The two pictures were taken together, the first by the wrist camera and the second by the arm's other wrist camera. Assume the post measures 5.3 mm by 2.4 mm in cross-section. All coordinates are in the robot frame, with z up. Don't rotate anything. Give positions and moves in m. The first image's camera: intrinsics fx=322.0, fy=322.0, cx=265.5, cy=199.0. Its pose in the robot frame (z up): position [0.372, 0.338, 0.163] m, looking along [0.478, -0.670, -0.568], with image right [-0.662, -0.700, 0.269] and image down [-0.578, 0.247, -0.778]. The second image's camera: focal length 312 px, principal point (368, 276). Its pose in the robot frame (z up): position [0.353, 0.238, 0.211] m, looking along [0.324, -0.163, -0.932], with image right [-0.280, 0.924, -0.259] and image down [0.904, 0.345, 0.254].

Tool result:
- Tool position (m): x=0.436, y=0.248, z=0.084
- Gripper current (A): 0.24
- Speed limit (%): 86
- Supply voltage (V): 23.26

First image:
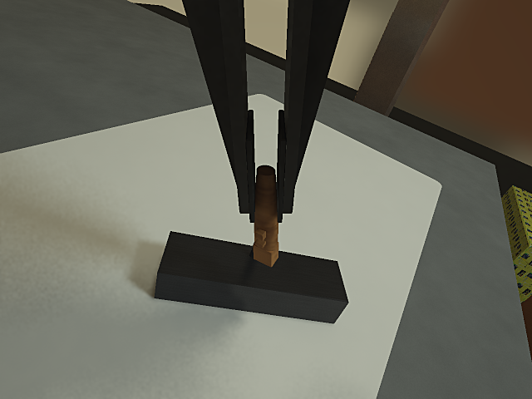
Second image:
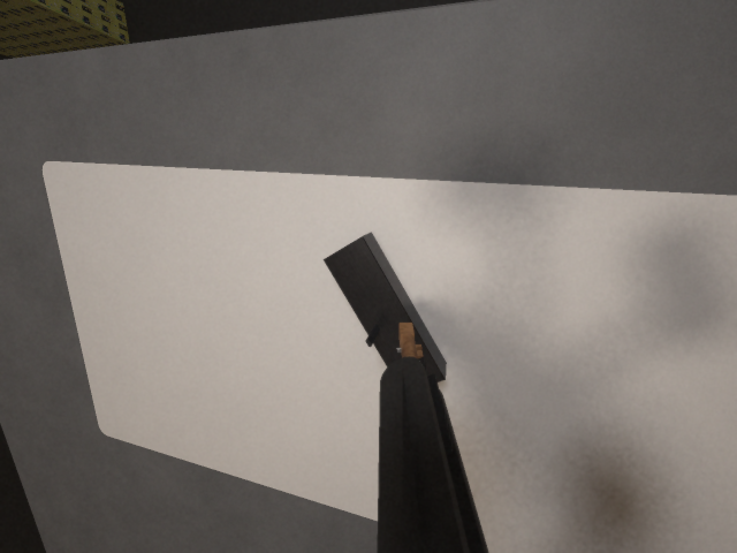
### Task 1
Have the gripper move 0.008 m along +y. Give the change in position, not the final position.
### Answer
x=0.000, y=0.008, z=0.000
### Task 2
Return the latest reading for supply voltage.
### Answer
23.26 V
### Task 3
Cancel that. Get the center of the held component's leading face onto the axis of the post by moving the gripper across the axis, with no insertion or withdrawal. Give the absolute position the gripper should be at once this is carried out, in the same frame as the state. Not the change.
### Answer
x=0.455, y=0.230, z=0.084
